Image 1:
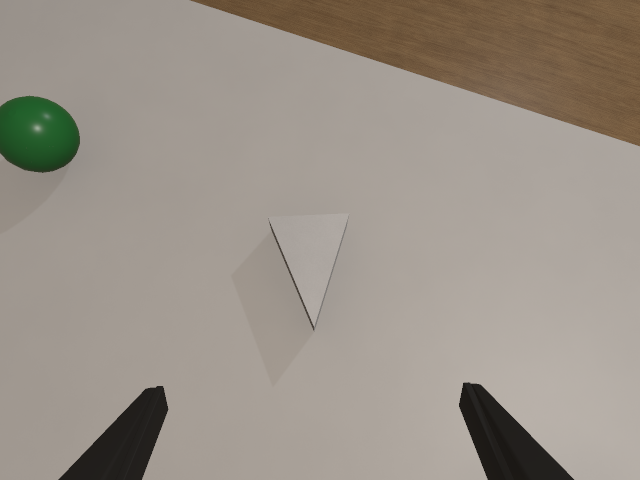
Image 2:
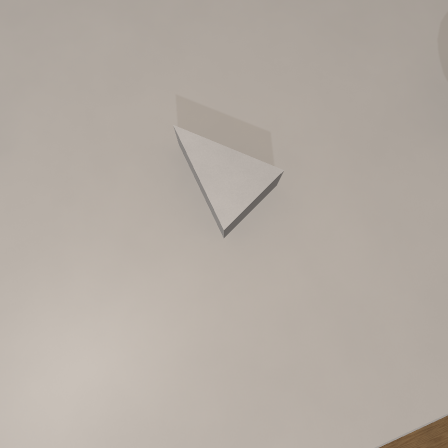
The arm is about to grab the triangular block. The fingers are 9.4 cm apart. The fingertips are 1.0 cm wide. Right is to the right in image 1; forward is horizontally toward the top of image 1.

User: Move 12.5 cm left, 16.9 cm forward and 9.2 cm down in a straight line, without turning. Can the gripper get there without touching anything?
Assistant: No
